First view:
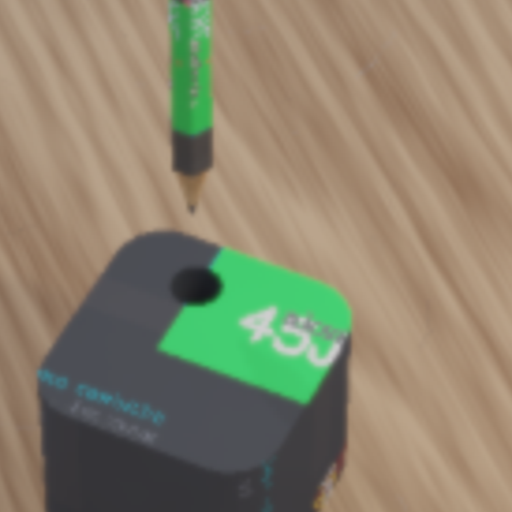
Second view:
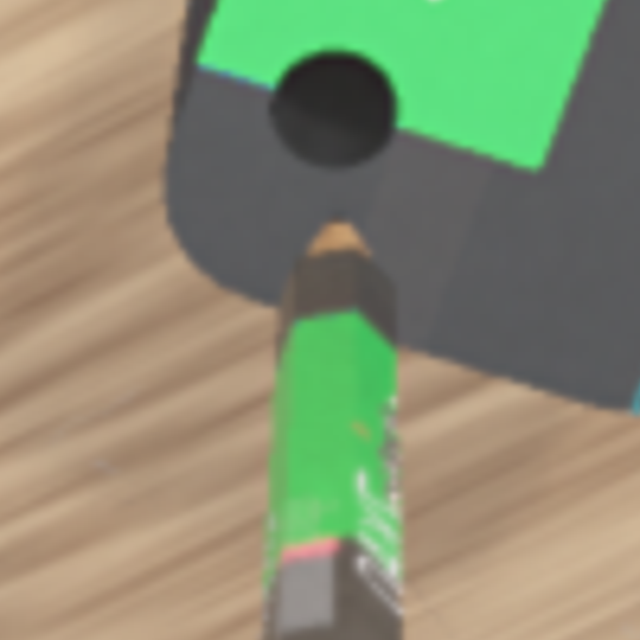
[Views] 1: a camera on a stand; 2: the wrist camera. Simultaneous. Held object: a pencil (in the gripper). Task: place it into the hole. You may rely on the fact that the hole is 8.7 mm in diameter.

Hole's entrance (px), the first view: [196, 286]
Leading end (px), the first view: [192, 213]
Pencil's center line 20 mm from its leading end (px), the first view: [191, 126]
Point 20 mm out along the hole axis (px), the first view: [195, 203]
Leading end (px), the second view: [338, 220]
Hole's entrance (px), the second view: [334, 108]
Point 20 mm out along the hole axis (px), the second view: [332, 224]
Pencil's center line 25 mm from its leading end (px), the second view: [335, 390]
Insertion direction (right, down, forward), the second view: [0.01, -0.35, 0.94]
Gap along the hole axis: 17.9 mm
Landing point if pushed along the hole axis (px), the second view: [339, 116]
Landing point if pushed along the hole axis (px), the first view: [193, 287]
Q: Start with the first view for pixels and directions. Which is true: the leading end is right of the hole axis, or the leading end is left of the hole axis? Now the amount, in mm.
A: 0.6 mm left
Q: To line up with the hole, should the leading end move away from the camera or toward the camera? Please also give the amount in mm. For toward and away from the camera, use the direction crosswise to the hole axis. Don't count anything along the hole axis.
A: 0.2 mm away
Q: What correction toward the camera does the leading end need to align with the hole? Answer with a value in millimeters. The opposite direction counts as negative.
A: -0.2
